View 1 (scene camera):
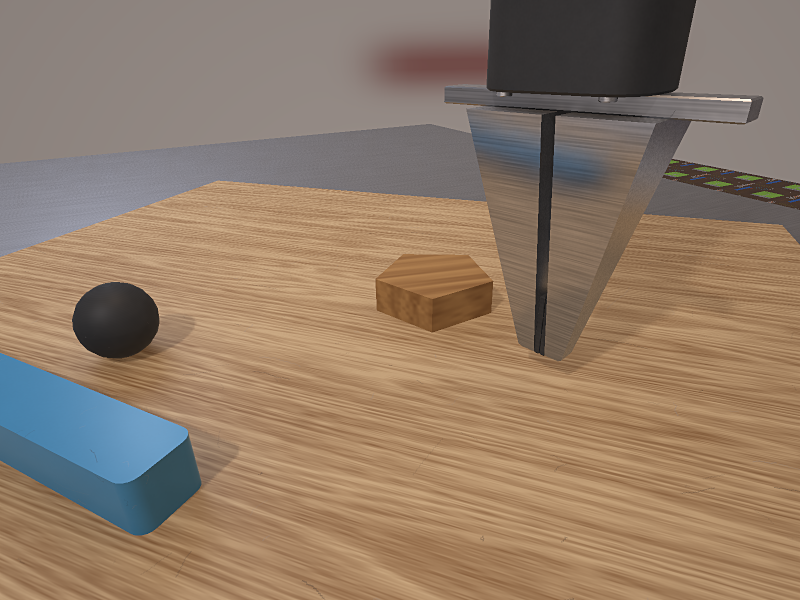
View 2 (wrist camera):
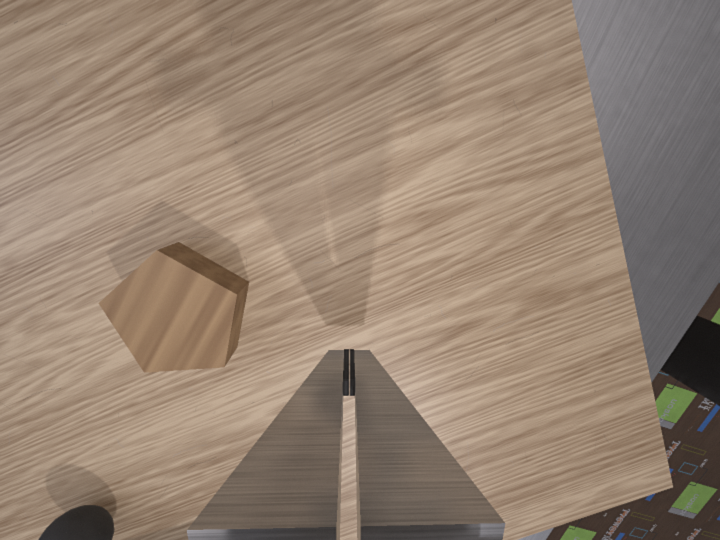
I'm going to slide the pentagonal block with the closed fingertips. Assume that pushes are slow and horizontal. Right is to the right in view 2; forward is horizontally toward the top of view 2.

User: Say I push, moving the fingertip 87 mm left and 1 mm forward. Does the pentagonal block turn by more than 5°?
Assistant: Yes.
